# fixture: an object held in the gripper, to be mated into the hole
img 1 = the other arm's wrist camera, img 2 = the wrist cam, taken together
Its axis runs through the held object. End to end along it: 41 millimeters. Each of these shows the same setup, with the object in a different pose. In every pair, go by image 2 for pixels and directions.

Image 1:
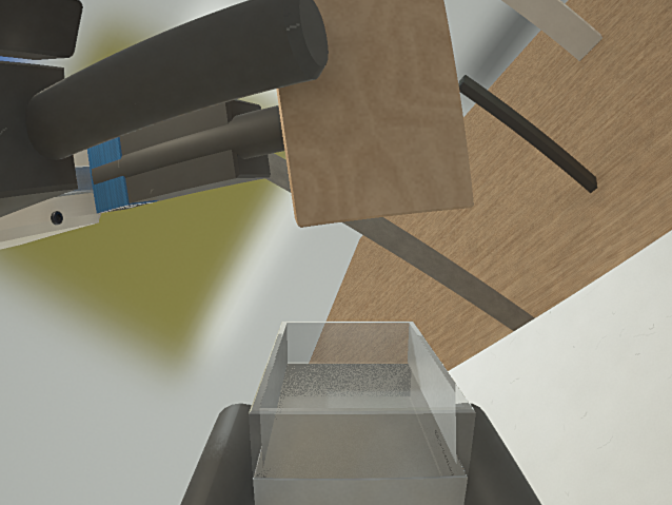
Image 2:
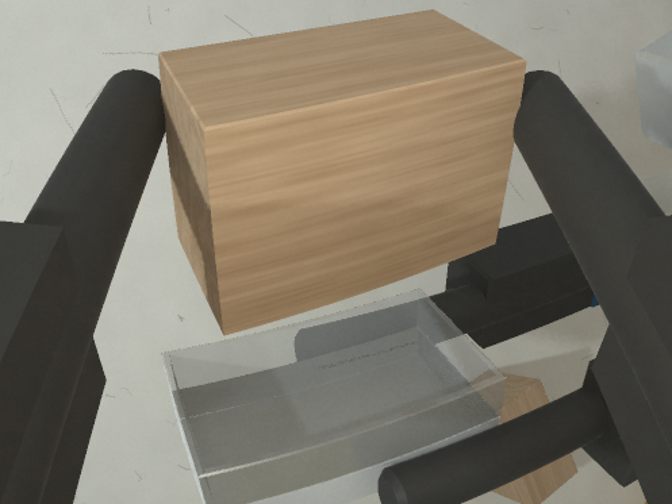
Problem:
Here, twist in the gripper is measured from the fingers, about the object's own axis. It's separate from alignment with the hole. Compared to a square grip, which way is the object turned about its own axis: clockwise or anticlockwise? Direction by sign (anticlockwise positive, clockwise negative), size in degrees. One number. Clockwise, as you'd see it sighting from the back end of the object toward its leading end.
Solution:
24

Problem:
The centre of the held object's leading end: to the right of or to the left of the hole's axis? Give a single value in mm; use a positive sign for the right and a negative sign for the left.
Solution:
2.8

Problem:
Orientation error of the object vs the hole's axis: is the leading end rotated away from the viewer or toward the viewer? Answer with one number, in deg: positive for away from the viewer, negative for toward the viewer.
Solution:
7

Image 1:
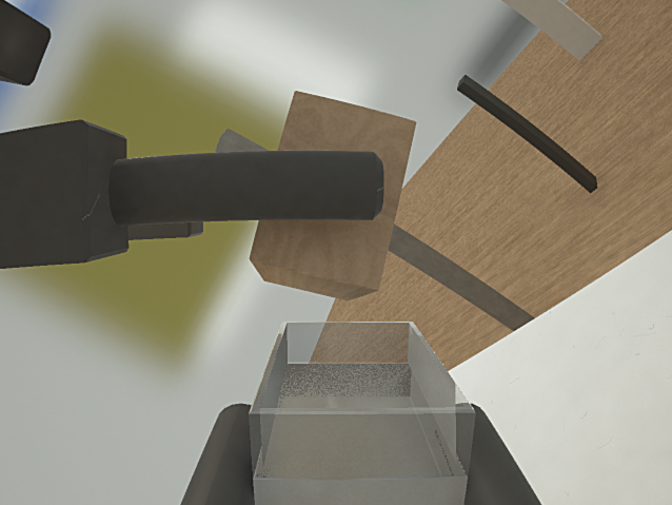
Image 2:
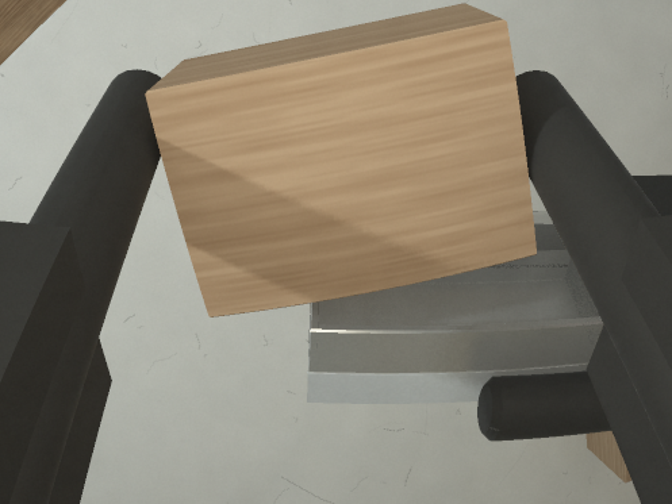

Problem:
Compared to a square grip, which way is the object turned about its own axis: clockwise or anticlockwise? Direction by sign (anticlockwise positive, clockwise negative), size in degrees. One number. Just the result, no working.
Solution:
-1

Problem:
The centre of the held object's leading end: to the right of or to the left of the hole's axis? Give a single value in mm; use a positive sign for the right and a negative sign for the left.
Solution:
-20.3

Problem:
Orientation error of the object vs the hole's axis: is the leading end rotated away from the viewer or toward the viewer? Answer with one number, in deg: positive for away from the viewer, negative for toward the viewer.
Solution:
-11

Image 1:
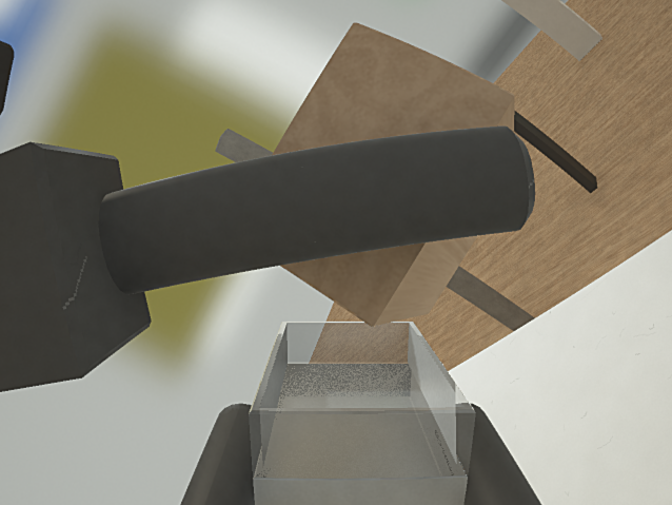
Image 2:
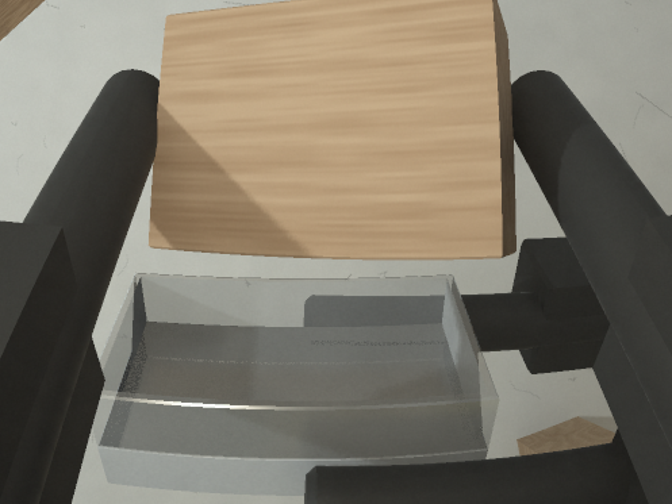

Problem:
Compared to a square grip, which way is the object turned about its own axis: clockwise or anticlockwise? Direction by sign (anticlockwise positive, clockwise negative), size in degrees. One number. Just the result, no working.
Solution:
-22

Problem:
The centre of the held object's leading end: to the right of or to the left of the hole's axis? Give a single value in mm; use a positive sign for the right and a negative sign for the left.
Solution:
8.0

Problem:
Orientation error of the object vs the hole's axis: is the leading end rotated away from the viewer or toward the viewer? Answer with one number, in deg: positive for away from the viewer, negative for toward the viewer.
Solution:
-30

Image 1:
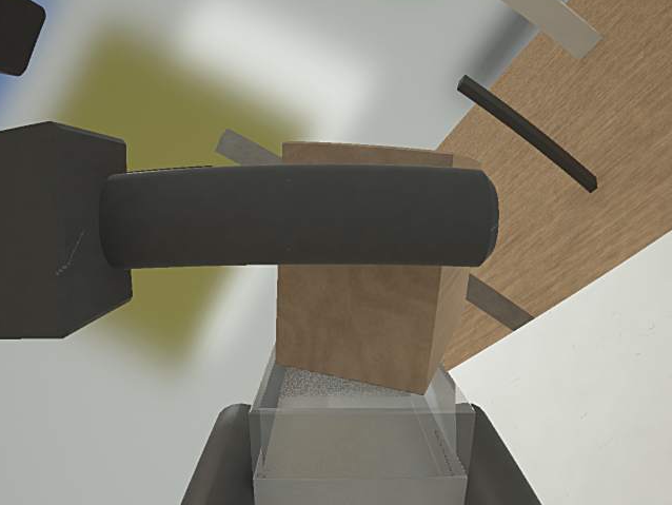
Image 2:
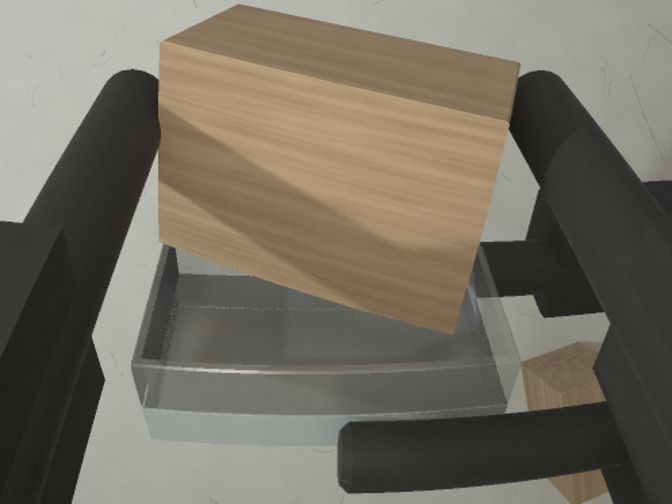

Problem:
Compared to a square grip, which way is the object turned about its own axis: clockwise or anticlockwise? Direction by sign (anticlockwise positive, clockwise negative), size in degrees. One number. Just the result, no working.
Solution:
-21

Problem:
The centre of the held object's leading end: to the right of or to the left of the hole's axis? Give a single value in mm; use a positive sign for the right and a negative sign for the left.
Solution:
-0.4

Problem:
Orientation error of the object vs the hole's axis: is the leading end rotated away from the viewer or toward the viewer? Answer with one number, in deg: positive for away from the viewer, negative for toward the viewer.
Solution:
-3

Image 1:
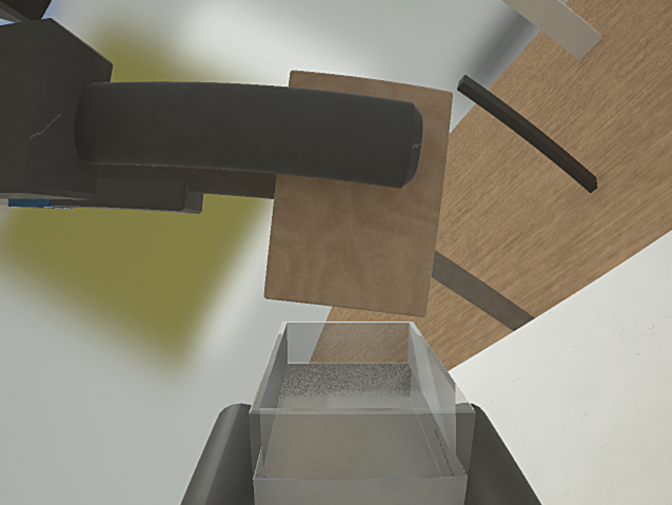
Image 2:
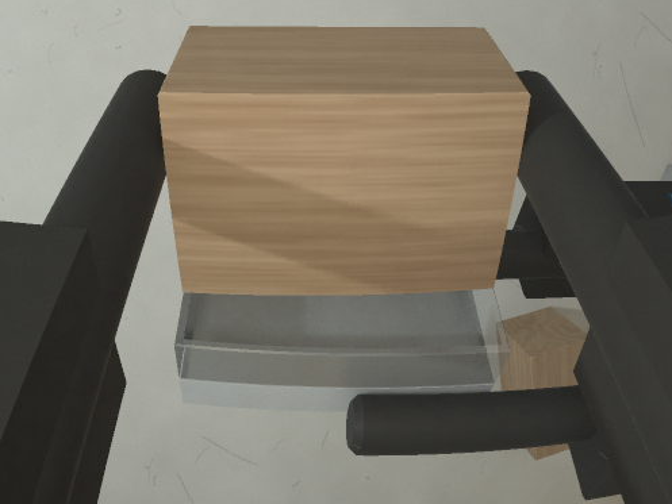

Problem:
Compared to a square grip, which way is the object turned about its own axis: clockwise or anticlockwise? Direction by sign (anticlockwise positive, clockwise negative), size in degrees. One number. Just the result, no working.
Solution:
0

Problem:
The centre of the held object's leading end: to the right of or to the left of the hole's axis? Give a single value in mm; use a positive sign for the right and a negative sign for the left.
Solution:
-2.3

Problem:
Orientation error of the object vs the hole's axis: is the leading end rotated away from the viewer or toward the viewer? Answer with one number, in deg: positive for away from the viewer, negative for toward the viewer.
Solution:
-6

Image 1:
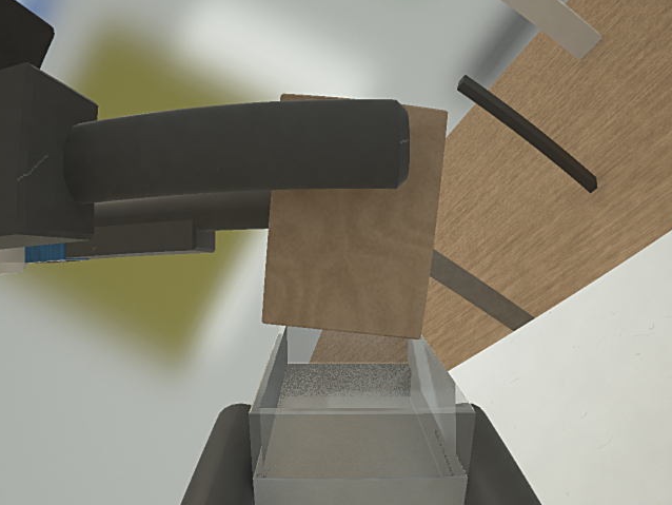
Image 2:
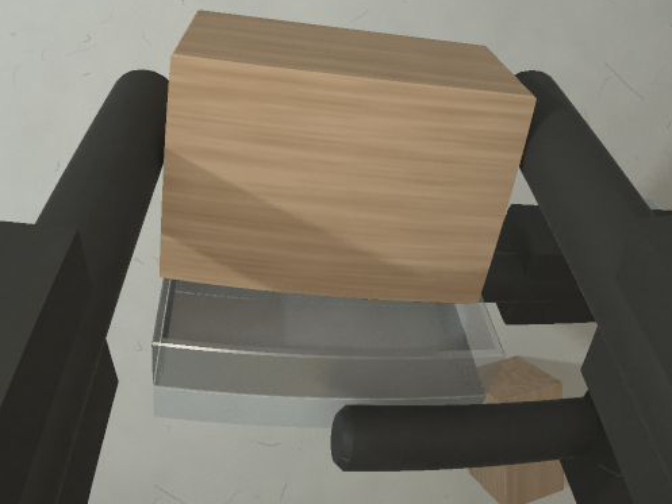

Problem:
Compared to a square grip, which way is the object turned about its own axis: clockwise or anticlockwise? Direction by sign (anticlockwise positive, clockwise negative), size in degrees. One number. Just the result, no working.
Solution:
1

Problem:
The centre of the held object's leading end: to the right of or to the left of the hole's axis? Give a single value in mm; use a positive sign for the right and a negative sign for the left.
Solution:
-3.1

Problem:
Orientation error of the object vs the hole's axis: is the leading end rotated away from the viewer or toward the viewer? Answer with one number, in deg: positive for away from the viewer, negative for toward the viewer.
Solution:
-5
